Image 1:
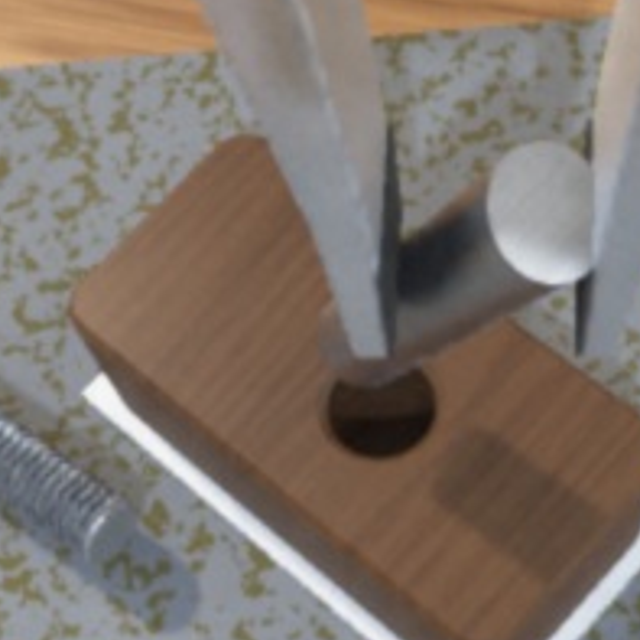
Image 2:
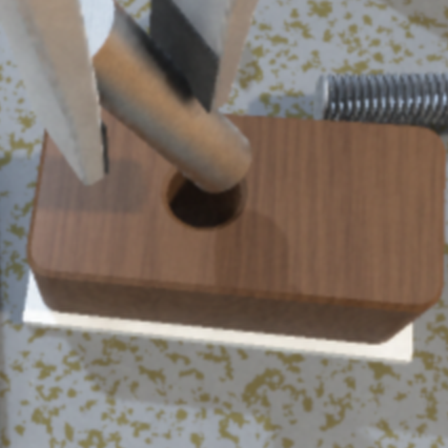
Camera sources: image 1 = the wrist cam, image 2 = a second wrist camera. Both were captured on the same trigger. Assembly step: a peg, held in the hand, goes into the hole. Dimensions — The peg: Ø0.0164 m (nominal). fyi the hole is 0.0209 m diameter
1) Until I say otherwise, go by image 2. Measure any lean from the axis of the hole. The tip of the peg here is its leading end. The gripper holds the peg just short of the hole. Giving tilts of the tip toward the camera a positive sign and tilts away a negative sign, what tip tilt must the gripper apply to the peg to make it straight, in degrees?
+9.4°
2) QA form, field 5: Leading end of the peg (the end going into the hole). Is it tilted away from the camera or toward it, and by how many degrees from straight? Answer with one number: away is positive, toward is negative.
9.4°
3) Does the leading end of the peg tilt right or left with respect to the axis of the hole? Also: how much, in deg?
Right, 29.5 deg
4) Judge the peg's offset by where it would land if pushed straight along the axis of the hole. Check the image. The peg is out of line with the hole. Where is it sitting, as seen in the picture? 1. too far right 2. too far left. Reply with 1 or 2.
1
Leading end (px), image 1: (363, 339)
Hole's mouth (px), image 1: (380, 402)
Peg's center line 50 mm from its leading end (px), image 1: (494, 250)
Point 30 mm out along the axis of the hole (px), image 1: (364, 313)
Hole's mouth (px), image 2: (204, 191)
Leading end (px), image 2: (220, 161)
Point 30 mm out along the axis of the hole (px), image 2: (216, 134)
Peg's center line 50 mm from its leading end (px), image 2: (118, 65)
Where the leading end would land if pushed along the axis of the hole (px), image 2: (213, 194)
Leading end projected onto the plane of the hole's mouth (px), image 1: (373, 392)
